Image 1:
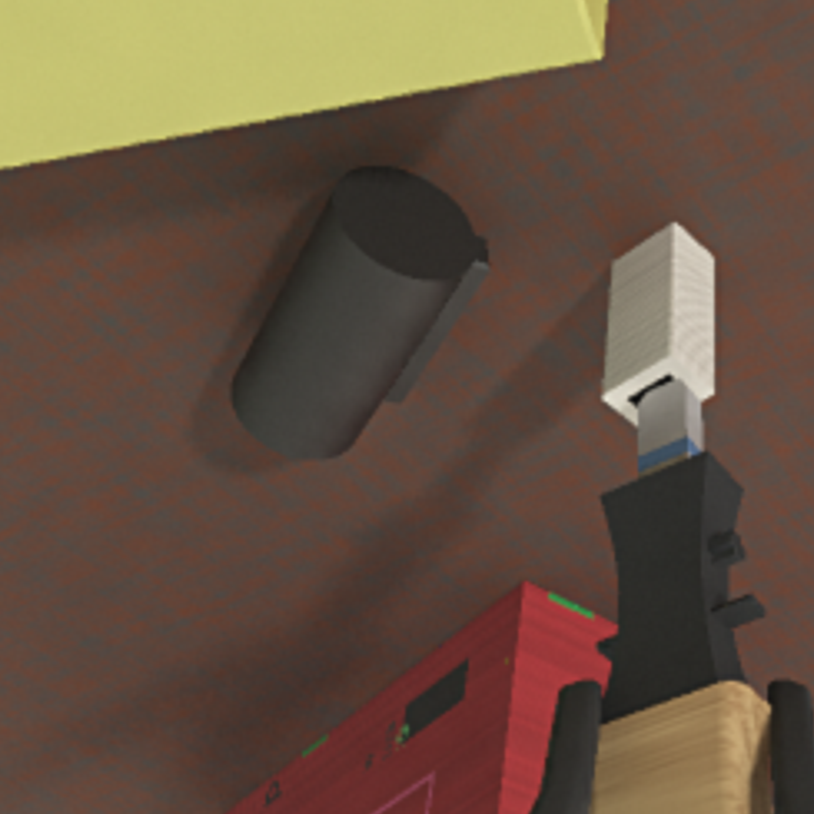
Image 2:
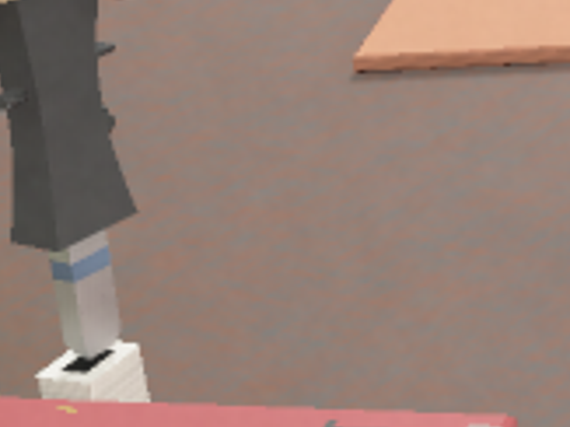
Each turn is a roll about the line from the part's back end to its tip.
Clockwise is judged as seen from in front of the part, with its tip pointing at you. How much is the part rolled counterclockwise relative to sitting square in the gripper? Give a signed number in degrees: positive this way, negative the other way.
-31
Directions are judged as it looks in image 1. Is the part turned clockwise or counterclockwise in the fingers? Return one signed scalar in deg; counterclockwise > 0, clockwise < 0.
31
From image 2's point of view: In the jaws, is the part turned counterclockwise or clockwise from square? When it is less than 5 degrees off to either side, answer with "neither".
Counterclockwise
